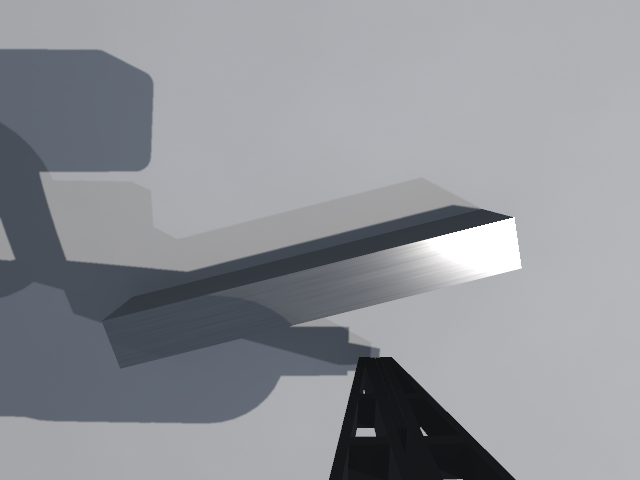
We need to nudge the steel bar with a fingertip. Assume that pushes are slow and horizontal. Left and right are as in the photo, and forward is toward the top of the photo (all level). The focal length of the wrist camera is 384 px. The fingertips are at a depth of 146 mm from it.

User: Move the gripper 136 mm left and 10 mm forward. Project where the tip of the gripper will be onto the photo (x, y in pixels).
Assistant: (0, 351)

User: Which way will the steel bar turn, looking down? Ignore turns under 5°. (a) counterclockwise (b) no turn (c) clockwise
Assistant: b

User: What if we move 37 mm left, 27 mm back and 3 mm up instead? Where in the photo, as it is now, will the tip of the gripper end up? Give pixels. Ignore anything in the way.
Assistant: (277, 438)
